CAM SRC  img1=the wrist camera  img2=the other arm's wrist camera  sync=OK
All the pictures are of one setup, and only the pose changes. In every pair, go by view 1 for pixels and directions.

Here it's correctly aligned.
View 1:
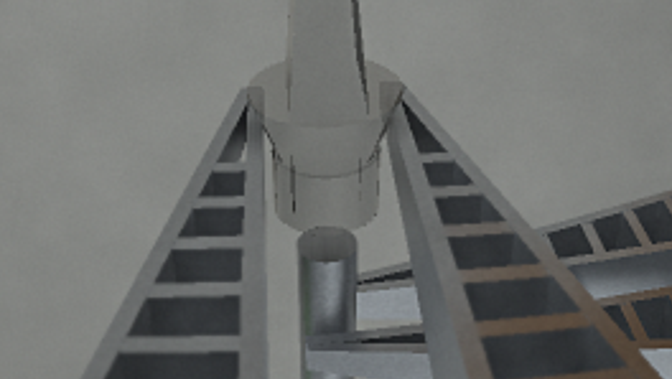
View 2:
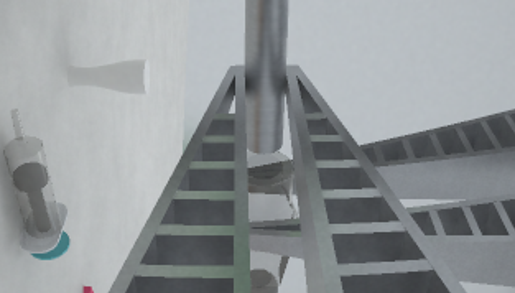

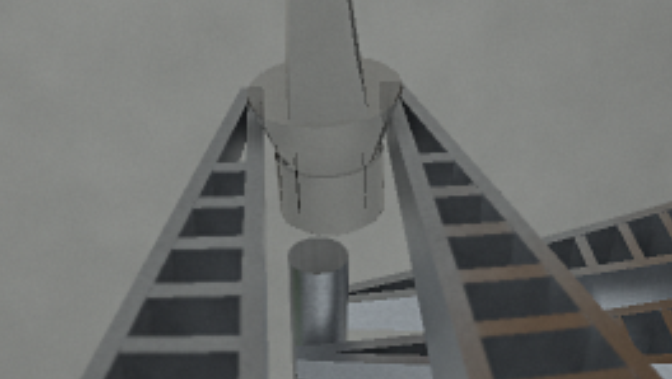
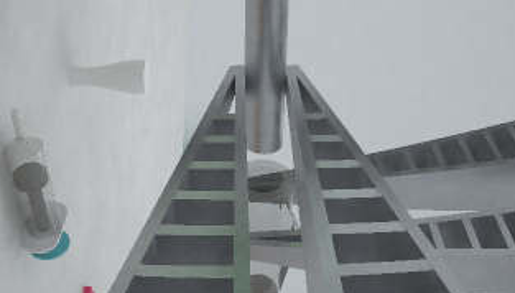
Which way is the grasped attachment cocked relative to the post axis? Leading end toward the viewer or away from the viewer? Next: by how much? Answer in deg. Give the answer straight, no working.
0°
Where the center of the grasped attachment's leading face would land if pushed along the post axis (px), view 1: (332, 255)
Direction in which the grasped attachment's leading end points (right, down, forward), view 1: [0.08, 0.90, 0.42]
